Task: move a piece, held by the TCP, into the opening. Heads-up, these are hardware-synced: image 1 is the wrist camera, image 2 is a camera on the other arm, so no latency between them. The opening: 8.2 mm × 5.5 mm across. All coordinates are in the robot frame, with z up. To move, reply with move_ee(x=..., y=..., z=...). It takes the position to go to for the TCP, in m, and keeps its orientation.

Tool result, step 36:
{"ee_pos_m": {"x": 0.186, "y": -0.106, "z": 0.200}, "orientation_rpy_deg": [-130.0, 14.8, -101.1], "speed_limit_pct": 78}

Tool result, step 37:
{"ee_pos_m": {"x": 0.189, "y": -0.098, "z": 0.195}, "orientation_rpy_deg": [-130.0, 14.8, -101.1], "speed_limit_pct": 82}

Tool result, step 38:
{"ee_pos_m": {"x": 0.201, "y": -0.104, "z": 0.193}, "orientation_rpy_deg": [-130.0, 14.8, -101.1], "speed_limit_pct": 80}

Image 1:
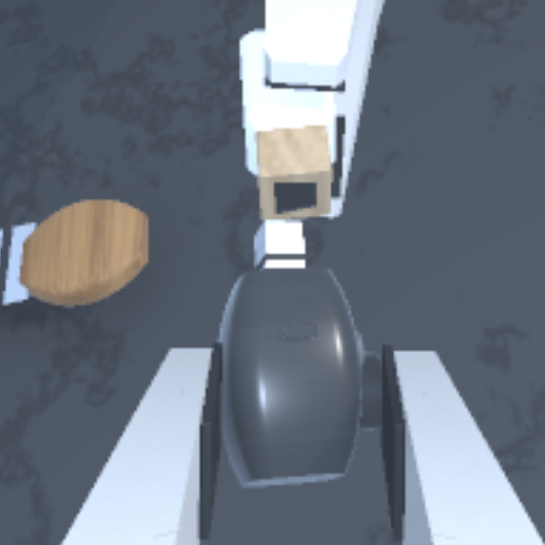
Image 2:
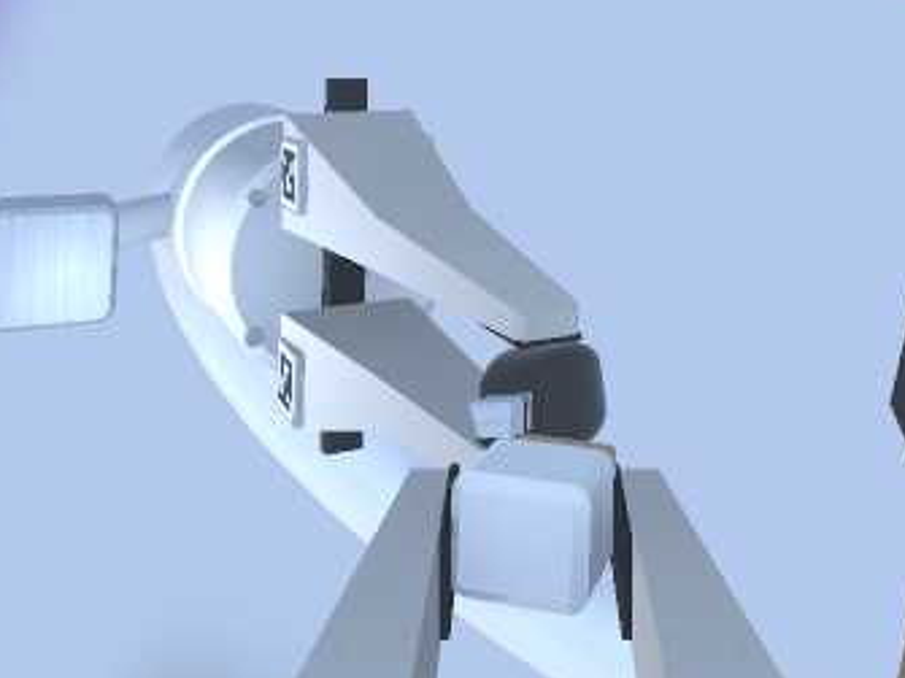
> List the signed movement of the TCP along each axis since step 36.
{"x": 0.015, "y": 0.002, "z": -0.007}
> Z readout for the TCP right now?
0.193
